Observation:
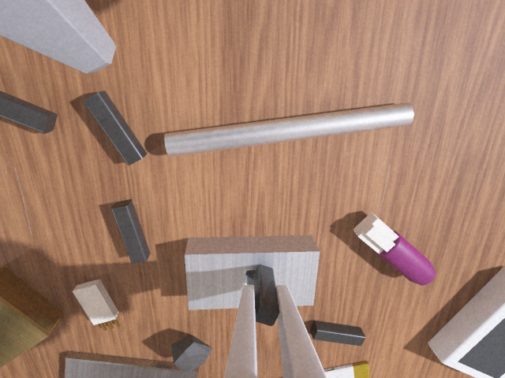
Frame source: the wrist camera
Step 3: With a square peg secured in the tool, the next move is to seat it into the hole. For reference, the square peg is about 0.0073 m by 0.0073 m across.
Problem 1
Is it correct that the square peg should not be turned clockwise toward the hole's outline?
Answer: Yes
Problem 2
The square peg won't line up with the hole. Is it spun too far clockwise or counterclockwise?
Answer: It's spun 20° too far clockwise.
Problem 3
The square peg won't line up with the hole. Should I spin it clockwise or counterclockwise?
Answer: Spin it 20° counterclockwise.
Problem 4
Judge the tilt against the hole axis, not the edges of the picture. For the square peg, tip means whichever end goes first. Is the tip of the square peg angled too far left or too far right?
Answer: Too far right
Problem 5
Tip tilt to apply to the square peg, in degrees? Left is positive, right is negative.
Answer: +3°
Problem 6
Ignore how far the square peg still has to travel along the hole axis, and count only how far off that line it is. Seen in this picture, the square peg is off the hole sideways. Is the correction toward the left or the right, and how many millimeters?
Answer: Toward the left, 4.0 mm
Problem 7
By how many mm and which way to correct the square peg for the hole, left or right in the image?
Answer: 4.0 mm left
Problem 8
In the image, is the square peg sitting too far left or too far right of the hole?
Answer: Right
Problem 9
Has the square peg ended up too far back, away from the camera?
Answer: No
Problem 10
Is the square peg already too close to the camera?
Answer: Yes
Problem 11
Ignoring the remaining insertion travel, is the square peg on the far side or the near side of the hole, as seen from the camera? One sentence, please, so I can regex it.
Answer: It is on the near side.
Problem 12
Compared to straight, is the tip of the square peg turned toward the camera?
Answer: No
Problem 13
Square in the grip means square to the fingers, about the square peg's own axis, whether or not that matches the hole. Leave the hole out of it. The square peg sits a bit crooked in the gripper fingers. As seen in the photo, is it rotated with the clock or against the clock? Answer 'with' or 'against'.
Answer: with
